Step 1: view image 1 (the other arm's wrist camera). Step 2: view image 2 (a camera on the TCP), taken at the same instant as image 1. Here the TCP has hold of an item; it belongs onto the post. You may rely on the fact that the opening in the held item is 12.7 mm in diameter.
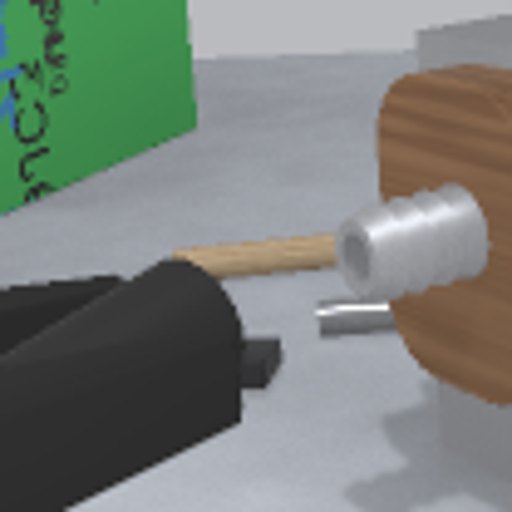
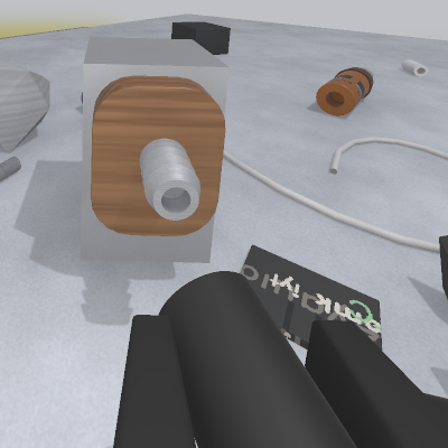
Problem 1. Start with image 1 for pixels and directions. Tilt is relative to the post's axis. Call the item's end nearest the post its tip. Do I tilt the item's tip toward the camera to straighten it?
Yes.

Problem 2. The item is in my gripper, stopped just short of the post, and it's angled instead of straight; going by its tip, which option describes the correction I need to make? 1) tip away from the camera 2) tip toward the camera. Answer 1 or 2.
2

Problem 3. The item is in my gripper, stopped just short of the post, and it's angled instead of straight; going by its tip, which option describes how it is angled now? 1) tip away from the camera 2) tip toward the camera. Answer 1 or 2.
1

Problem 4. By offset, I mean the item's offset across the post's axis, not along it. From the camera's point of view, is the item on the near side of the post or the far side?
The far side.

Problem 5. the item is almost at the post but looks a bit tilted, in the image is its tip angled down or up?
its tip is angled up.

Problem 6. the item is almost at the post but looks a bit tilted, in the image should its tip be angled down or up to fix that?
its tip should be angled down.

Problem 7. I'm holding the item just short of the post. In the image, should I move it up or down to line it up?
up
